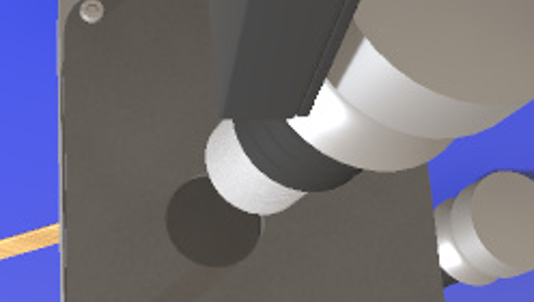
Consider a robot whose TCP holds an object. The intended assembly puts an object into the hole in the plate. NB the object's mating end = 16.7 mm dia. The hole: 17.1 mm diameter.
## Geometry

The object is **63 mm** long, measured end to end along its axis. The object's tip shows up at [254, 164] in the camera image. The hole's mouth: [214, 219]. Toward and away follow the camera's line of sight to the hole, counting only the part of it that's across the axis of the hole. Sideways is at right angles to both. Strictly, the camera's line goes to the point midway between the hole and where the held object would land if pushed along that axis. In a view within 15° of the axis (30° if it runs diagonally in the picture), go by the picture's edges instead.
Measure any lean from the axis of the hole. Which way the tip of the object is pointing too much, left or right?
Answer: It points too much to the left.
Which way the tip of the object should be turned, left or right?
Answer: It should be turned to the right.
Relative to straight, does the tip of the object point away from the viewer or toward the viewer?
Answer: toward
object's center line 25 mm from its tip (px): [321, 105]
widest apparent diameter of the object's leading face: 102 px
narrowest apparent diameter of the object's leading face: 88 px
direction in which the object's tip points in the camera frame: [-0.20, 0.35, 0.91]
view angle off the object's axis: 29°
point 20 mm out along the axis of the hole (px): [231, 185]
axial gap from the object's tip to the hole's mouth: 30.5 mm
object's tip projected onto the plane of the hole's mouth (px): [226, 220]
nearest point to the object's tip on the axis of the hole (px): [241, 164]
